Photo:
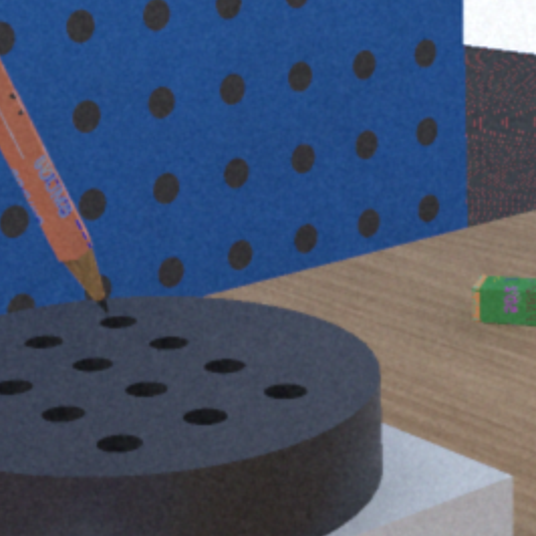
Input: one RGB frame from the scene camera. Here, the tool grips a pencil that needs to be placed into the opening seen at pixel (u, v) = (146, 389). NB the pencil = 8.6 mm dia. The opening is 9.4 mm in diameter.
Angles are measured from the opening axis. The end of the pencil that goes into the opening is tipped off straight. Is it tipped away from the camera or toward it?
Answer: away
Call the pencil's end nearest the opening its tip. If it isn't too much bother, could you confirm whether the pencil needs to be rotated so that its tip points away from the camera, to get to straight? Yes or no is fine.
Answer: No
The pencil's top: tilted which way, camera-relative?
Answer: Toward the camera.
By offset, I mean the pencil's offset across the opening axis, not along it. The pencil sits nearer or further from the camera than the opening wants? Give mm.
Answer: Nearer, 4.0 mm.
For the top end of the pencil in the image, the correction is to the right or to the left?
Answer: right
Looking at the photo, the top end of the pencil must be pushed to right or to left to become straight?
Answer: right
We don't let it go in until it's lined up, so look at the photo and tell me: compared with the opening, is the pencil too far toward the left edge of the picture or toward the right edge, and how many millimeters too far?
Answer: Toward the left edge, 7.3 mm
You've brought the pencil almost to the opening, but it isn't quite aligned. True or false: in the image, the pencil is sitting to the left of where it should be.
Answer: True
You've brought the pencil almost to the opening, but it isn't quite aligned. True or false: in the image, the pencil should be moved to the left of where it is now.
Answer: False
